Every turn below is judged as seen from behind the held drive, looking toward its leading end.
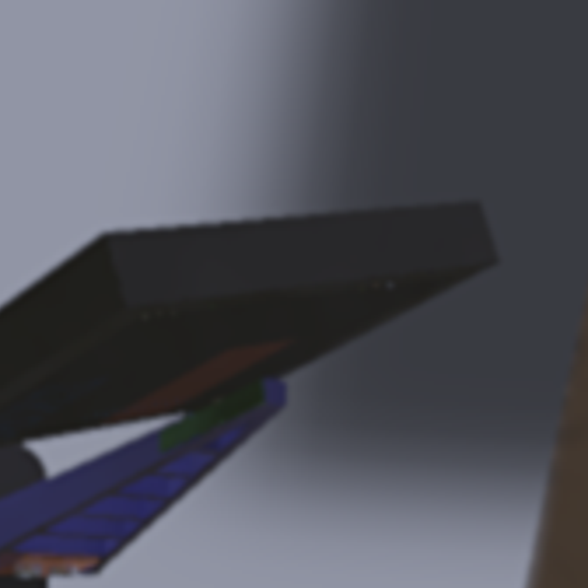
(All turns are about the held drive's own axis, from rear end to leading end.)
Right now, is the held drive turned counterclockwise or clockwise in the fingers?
Clockwise
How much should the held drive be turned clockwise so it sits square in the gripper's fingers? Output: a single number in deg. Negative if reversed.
-16
